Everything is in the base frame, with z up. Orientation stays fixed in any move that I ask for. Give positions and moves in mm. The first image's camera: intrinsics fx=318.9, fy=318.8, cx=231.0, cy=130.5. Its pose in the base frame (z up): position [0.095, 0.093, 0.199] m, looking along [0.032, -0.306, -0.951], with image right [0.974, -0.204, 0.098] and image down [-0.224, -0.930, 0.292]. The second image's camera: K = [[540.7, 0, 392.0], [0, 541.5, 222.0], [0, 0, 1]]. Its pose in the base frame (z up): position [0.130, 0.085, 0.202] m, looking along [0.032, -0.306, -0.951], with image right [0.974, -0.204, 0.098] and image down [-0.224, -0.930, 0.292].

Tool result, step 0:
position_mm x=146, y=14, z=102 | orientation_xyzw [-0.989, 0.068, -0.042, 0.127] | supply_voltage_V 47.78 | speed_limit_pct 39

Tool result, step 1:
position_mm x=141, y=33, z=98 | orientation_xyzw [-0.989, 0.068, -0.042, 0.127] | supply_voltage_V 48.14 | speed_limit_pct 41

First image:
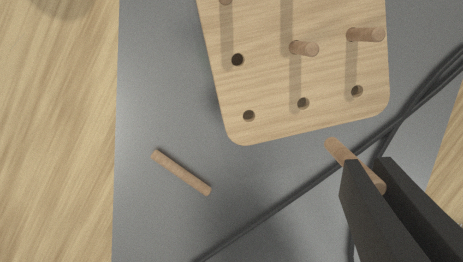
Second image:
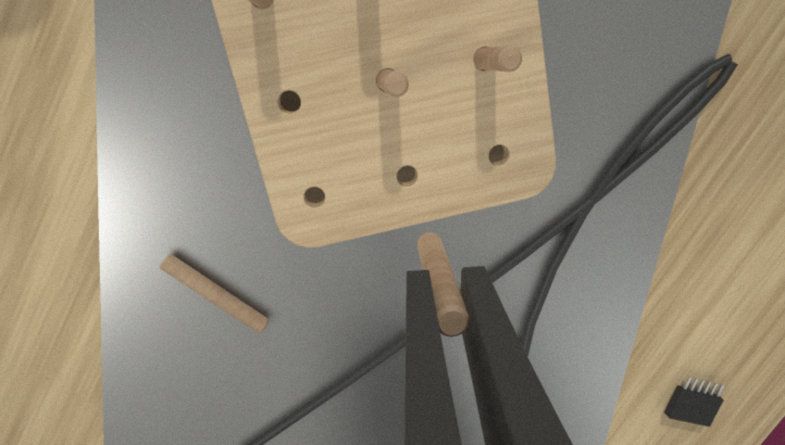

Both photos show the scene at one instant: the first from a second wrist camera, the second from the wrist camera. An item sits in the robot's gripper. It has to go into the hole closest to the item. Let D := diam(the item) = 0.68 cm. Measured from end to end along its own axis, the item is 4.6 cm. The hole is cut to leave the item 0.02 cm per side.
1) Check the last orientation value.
[-0.989, 0.068, -0.042, 0.127]

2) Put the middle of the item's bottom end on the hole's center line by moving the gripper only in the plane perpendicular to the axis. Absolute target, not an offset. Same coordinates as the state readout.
x=142, y=43, z=98

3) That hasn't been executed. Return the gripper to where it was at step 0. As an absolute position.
x=146, y=14, z=102
